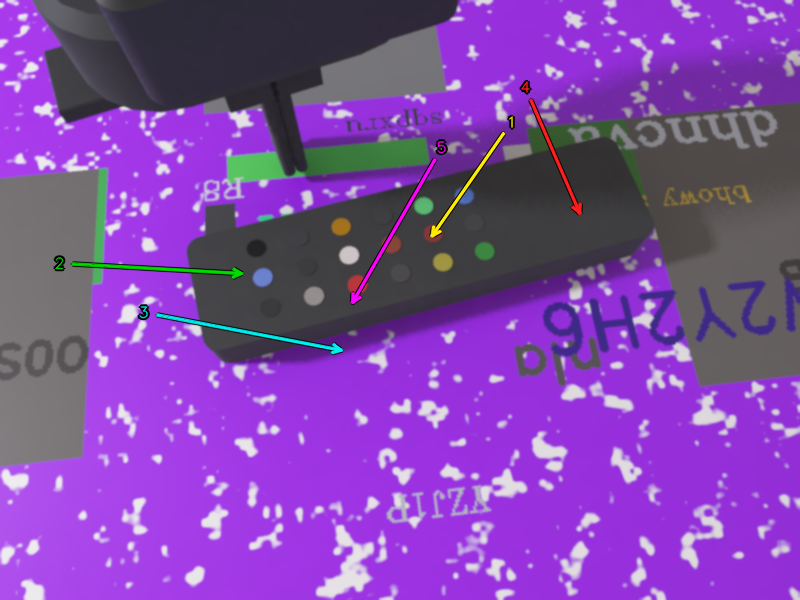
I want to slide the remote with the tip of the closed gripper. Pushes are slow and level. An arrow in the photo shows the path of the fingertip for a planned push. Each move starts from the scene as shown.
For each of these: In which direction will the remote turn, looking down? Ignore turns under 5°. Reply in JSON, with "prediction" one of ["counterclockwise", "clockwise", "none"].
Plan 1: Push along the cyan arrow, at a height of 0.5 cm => {"prediction": "counterclockwise"}
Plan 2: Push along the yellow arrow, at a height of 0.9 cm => {"prediction": "clockwise"}
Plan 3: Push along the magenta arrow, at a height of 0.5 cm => {"prediction": "counterclockwise"}
